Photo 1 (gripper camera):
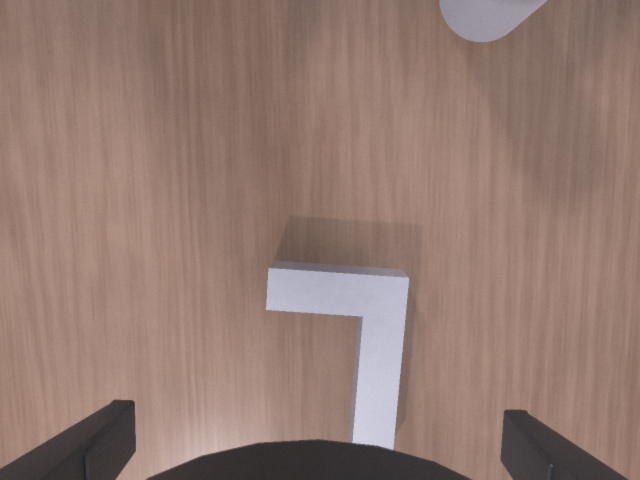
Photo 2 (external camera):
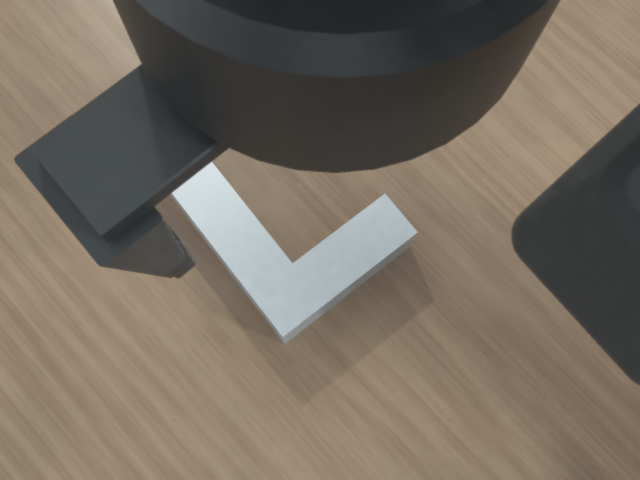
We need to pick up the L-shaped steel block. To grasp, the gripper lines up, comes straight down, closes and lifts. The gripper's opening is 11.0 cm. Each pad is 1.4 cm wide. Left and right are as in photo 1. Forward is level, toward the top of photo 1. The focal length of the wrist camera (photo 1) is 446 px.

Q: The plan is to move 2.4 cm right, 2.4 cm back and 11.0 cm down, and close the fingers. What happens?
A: It's held firmly, and lifts cleanly.

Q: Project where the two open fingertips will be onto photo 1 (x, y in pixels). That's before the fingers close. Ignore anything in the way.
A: (264, 361) and (464, 366)

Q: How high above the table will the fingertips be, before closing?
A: 1.2 cm

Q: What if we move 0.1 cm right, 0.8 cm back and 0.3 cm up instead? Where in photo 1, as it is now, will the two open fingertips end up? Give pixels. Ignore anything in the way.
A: (137, 455) and (507, 465)

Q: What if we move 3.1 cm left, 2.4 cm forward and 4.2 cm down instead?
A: (99, 310) and (381, 317)
